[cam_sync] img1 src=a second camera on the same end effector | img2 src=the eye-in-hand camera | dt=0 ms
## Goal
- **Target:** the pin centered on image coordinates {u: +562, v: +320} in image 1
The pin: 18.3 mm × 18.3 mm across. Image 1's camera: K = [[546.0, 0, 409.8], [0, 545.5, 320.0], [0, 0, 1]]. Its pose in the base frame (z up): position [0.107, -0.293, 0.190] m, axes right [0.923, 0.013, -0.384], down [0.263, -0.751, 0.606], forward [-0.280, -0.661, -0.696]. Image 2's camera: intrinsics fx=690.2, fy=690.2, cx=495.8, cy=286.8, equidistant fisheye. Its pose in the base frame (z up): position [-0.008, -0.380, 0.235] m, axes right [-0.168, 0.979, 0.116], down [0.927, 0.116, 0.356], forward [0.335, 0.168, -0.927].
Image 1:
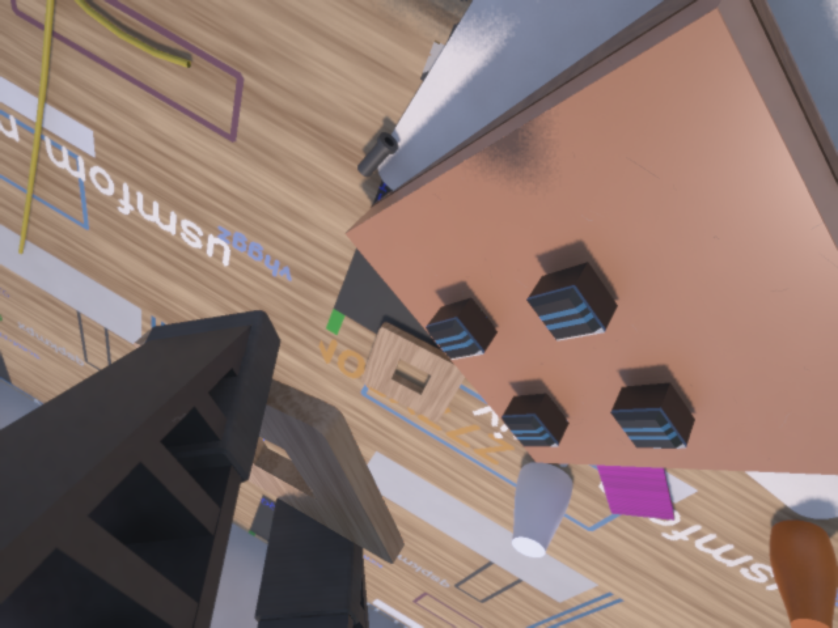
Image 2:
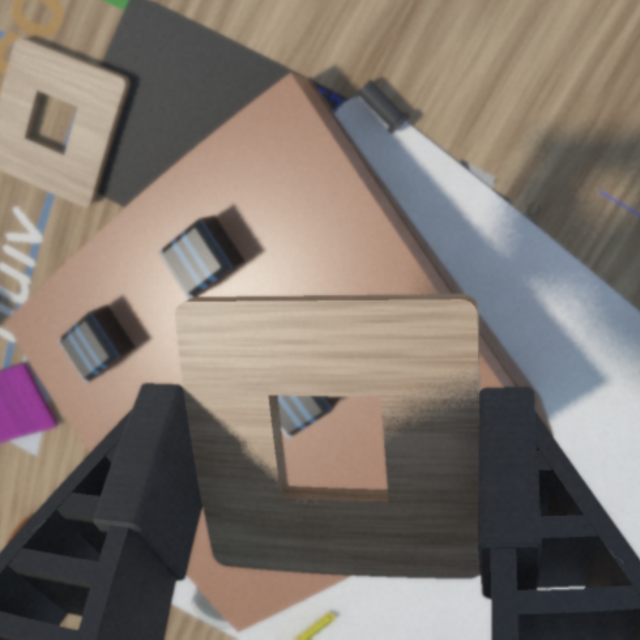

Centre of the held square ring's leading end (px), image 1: (282, 439)
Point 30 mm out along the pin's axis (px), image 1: (521, 390)
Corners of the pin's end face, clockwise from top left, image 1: (531, 307), (568, 298), (593, 333), (556, 340)
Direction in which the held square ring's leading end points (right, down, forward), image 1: [0.53, -0.66, 0.54]
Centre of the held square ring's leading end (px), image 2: (334, 438)
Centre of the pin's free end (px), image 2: (290, 404)
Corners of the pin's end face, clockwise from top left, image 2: (259, 396), (294, 373), (321, 411), (287, 433)
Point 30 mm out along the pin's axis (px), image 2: (258, 442)
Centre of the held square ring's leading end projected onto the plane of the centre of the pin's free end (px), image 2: (402, 323)
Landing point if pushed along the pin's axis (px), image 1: (475, 209)
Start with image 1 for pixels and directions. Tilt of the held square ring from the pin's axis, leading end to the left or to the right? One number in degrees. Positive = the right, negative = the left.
0
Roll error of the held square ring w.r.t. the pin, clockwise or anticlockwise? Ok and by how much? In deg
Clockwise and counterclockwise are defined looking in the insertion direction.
33° clockwise
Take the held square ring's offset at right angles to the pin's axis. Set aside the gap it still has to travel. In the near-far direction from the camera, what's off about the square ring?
It's too near the camera.
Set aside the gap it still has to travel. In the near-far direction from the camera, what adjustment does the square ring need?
Move it farther from the camera.
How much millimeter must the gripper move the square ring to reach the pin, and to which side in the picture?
39.6 mm to the right
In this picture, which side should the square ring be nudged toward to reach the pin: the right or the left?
It should be nudged toward the right.
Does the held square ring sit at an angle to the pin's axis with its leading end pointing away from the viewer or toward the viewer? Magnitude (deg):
0°
